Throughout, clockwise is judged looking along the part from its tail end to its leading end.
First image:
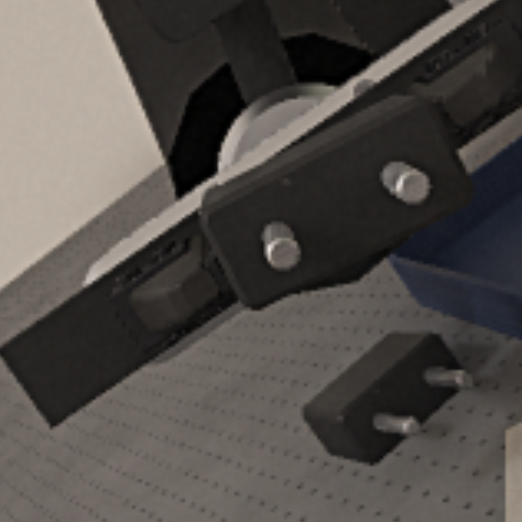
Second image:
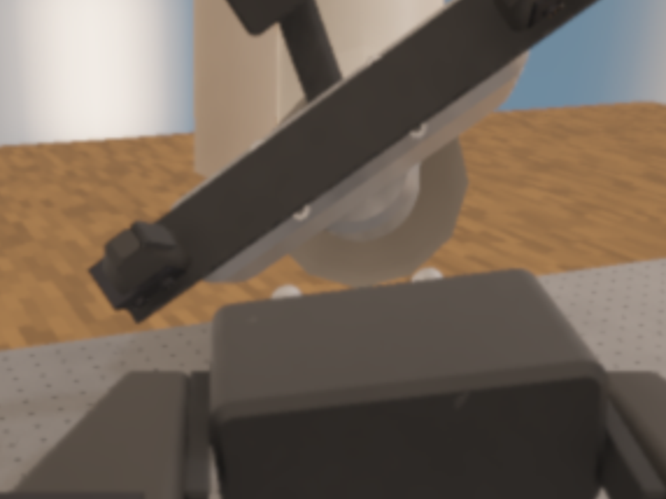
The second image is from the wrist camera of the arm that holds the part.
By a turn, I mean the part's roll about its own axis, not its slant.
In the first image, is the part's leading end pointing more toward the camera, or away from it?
toward

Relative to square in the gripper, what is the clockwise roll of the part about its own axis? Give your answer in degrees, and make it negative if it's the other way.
-7.6
